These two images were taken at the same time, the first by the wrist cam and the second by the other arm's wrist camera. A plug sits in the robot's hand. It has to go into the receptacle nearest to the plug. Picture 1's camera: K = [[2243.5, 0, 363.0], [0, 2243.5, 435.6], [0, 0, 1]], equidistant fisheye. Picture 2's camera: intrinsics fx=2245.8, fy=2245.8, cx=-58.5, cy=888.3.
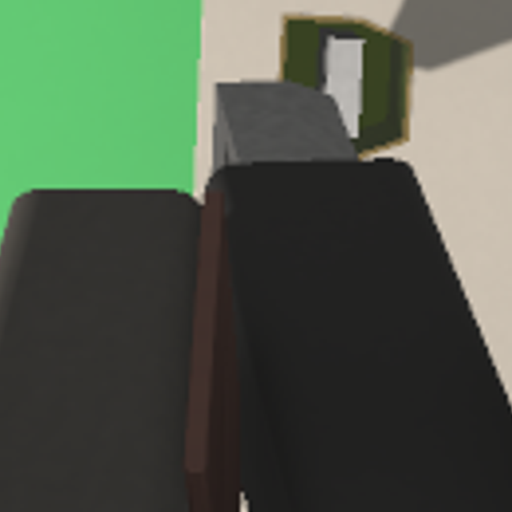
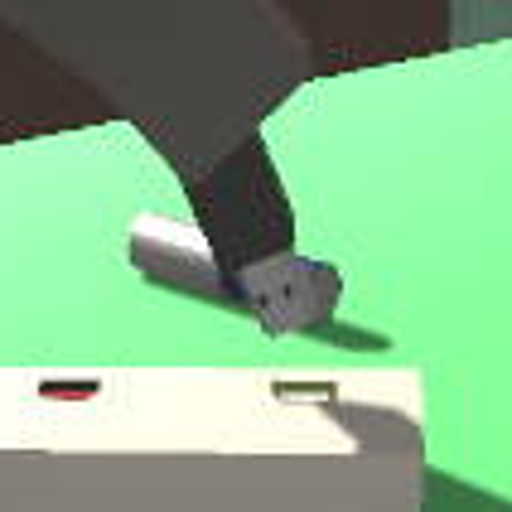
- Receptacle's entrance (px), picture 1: [344, 88]
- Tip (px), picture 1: [271, 136]
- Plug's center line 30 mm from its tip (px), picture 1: [366, 430]
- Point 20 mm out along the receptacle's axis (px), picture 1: [370, 119]
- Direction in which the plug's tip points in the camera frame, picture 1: [-0.19, -0.60, 0.78]
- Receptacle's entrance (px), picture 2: [304, 391]
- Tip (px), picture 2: [290, 320]
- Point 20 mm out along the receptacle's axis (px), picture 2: [310, 247]
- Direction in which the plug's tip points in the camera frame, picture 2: [0.45, 0.72, 0.54]
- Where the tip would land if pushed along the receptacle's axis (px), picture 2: [287, 379]
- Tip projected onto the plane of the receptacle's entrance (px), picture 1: [266, 122]
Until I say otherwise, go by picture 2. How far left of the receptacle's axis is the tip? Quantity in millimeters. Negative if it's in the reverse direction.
2.3
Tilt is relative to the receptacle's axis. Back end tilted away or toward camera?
toward
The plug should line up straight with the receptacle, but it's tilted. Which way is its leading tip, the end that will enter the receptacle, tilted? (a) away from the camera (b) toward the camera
a
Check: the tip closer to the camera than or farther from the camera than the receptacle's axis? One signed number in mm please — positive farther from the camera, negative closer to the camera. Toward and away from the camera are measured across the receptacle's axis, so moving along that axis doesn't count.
5.0
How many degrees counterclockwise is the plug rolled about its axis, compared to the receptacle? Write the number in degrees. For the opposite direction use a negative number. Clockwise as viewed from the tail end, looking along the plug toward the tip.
2
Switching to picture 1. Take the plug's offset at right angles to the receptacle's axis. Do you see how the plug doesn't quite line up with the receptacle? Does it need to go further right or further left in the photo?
It needs to go further right.
